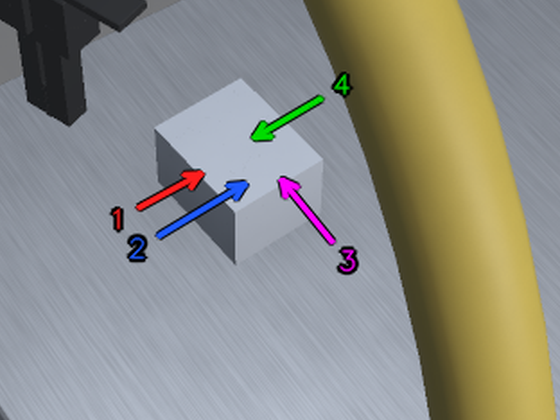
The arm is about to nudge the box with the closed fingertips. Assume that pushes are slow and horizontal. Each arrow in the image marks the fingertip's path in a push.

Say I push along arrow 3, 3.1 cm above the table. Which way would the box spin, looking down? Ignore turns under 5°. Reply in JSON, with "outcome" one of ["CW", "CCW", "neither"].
{"outcome": "CCW"}
